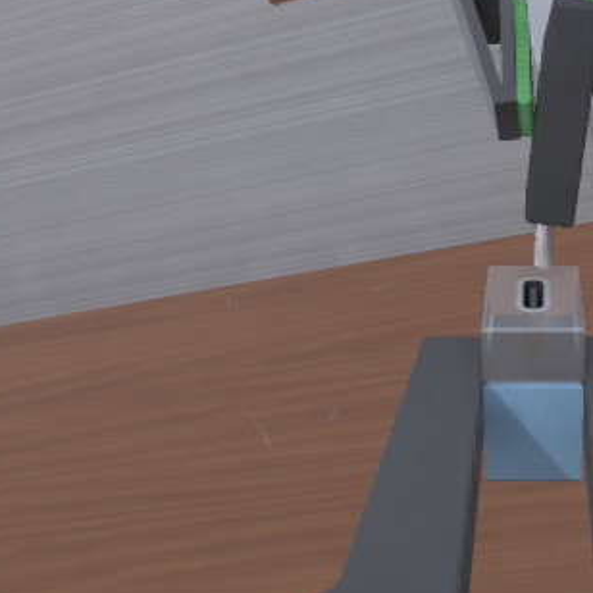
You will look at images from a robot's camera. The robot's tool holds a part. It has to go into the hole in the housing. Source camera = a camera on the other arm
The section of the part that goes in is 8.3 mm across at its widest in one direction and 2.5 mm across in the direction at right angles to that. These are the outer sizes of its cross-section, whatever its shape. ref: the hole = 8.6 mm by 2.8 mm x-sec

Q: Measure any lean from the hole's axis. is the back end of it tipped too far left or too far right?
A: right
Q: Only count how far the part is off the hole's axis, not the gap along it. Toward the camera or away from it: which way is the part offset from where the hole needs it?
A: Away
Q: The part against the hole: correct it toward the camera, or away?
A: toward the camera
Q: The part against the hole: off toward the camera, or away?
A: away
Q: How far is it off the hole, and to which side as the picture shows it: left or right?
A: 1.3 mm to the right
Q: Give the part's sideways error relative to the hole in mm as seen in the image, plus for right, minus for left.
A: +1.3 mm
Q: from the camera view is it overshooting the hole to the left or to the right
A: to the right
